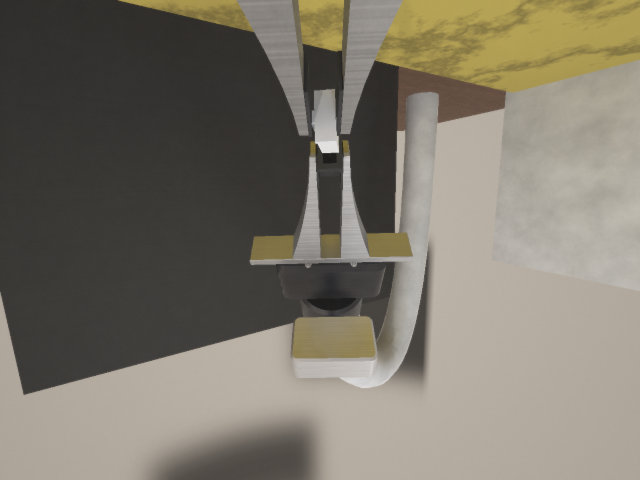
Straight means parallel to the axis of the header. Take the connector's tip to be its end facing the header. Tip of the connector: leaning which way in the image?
Right
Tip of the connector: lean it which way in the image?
Left
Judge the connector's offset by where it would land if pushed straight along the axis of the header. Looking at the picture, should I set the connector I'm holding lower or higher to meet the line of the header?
higher
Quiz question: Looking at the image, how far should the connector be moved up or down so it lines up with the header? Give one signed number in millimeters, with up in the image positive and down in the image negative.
+2.0 mm
